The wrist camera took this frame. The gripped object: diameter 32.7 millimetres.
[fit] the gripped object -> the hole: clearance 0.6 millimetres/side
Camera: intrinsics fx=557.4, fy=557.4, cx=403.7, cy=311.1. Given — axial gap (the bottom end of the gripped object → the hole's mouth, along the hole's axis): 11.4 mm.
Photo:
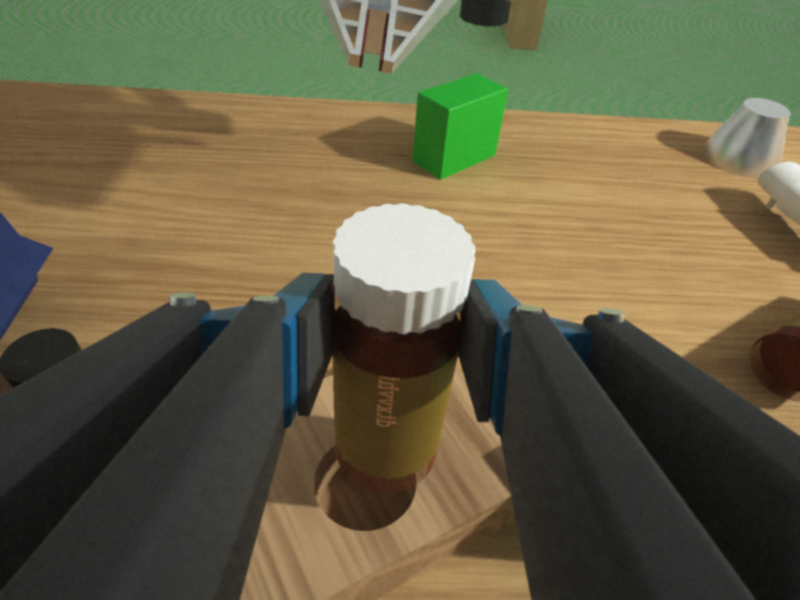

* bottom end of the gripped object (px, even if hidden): [386, 448]
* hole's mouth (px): [365, 480]
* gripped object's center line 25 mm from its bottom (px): [390, 402]
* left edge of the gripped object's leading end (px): [341, 446]
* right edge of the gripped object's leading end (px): [430, 450]
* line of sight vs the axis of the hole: 27°
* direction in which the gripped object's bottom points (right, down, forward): [-0.07, 0.71, 0.70]
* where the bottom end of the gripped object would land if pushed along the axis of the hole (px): [384, 465]
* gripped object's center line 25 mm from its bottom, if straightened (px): [389, 403]
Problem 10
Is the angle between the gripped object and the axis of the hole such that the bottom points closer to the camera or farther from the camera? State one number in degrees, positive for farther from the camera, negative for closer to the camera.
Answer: -1
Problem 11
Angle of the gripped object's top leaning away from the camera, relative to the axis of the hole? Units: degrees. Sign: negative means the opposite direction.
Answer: 1
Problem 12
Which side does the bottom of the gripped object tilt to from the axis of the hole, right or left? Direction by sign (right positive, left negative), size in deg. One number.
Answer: -1
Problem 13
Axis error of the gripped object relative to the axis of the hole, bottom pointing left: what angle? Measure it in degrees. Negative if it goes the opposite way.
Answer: 1
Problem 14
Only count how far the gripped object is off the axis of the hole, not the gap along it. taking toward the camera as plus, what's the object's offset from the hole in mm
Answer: -5.5 mm
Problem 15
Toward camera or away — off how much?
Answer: 5.5 mm away from the camera.
